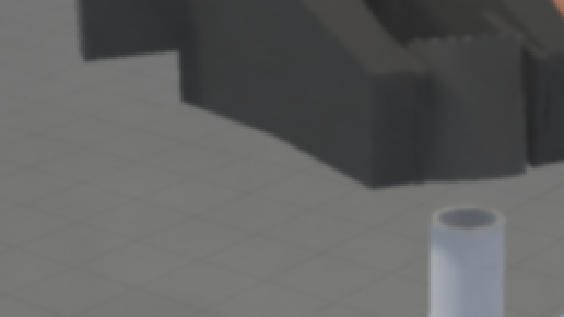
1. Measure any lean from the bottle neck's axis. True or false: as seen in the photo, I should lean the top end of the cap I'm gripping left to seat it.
False
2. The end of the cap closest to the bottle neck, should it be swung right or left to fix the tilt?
It should be swung left.
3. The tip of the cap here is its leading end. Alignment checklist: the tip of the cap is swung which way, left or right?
right
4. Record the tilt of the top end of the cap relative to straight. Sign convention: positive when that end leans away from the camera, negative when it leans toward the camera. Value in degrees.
14.9°
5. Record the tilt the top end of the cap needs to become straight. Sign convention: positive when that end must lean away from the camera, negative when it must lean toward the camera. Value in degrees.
-14.9°
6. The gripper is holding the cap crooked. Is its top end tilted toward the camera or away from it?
away
